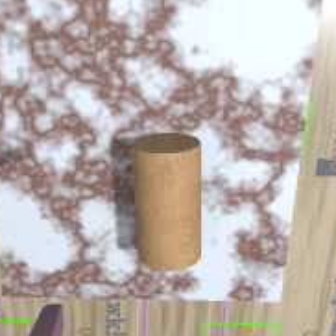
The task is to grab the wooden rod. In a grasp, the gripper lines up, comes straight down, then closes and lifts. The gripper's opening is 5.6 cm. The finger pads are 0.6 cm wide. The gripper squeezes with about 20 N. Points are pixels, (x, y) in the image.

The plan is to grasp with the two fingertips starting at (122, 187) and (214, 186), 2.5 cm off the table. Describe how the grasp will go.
It's held firmly, and lifts cleanly.
